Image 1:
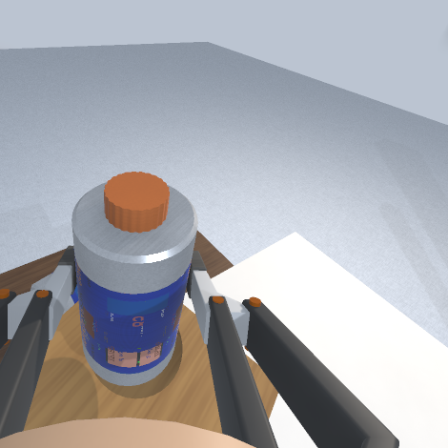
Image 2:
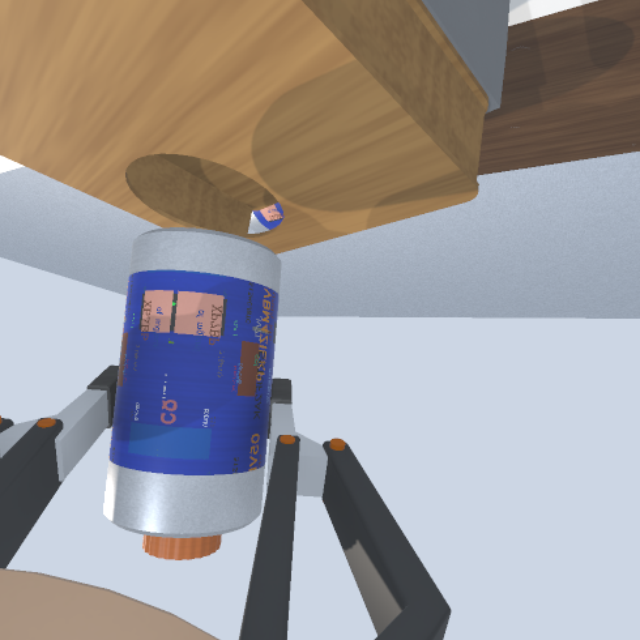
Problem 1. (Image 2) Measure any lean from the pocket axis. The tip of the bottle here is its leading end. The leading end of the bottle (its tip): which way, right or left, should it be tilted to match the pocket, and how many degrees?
Right, 6°

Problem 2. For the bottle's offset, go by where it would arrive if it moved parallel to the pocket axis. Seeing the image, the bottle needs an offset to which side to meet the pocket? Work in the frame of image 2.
The left

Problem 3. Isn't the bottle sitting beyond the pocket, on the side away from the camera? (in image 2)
No

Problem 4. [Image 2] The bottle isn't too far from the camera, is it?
No, it isn't.

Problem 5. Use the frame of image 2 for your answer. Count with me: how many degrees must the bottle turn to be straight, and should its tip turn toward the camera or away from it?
3 degrees, away from the camera.

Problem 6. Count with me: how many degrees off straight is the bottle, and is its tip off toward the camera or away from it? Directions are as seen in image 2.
3 degrees, toward the camera.

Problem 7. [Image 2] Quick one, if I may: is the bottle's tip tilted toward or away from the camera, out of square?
Toward
